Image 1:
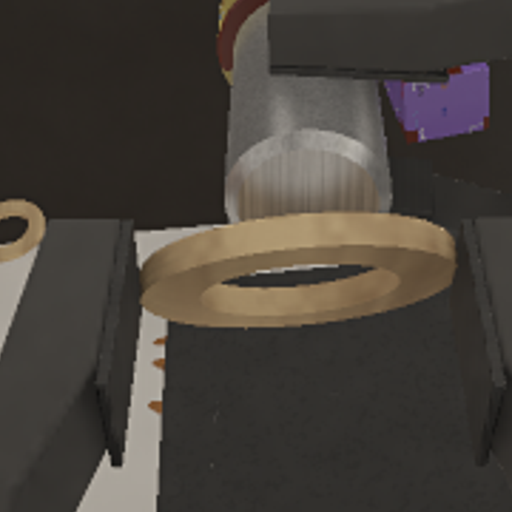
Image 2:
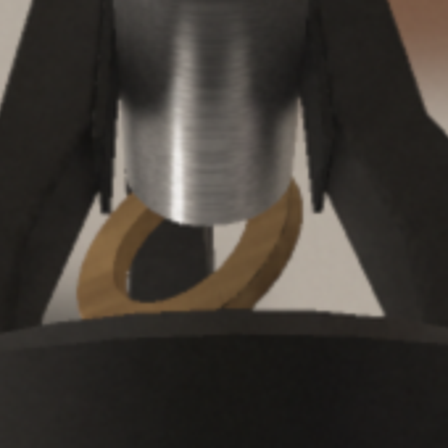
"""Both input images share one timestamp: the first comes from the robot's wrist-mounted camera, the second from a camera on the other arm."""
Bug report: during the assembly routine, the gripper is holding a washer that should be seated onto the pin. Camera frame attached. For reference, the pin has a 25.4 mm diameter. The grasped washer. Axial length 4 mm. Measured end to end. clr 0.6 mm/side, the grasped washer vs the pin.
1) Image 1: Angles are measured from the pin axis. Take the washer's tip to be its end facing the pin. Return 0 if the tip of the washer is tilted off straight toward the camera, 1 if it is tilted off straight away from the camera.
0

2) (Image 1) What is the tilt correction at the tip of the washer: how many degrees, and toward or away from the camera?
32° away from the camera

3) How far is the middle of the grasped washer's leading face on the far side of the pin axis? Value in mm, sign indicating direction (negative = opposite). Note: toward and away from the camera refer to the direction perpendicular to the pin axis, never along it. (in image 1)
-4.9

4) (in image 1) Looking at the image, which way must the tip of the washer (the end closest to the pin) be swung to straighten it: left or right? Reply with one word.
right

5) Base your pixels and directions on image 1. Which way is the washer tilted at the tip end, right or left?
Left
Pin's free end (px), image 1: [308, 206]
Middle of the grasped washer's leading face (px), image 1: [297, 262]
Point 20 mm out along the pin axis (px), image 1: [311, 300]
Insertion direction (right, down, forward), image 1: [0.00, -0.63, 0.78]
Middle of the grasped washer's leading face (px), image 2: [178, 237]
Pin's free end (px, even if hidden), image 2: [208, 172]
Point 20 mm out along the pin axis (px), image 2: [207, 255]
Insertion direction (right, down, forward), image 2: [-0.01, -0.83, -0.56]
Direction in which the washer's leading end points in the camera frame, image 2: [-0.54, -0.74, -0.39]
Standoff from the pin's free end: 17.6 mm
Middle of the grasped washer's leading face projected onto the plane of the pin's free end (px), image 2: [177, 163]
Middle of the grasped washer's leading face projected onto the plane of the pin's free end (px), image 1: [295, 181]
